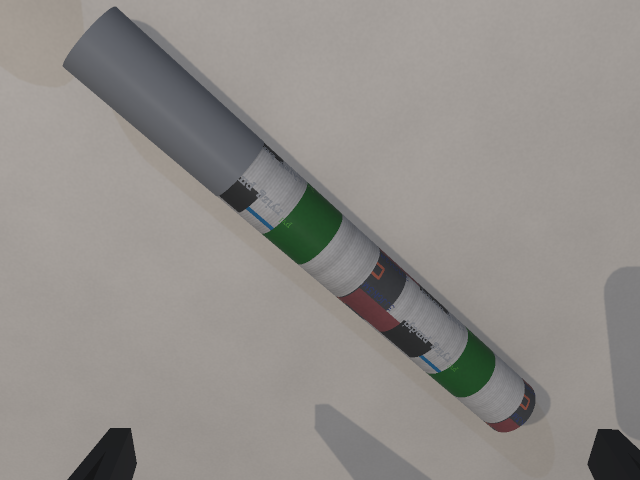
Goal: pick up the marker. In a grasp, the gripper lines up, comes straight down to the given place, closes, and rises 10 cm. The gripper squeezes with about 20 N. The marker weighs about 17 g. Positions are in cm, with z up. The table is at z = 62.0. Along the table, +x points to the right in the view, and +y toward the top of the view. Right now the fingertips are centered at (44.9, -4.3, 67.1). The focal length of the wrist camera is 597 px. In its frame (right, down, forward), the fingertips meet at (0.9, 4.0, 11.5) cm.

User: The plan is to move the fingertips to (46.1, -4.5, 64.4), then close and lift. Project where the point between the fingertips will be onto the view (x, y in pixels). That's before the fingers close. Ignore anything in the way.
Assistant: (406, 366)

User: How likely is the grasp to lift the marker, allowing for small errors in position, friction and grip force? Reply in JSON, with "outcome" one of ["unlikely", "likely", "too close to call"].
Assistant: {"outcome": "unlikely"}
